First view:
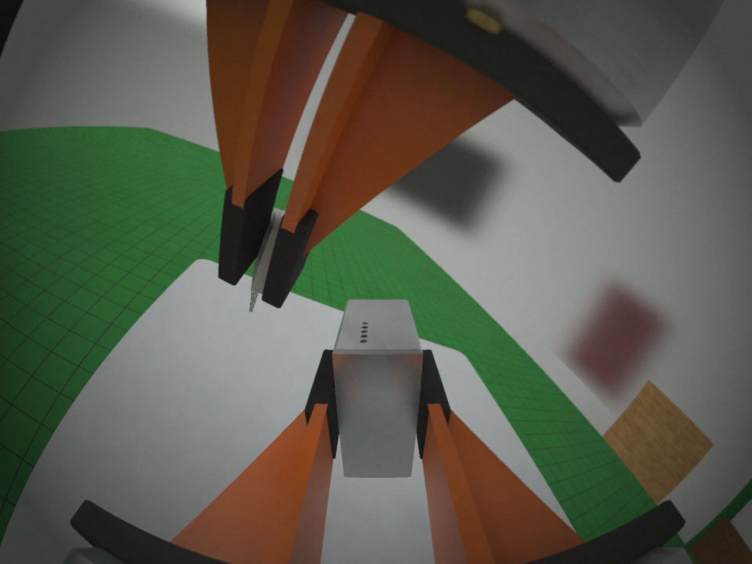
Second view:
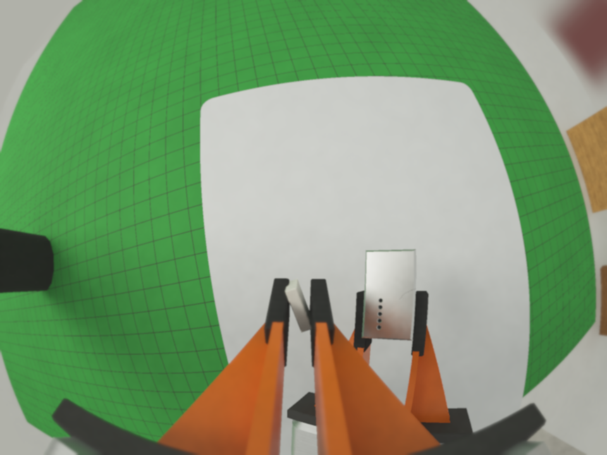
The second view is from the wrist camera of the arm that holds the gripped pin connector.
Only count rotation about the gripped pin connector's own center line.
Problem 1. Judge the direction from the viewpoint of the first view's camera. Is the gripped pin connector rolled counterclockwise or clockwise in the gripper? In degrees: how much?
21 degrees counterclockwise

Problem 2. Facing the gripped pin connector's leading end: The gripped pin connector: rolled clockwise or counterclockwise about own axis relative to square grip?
clockwise
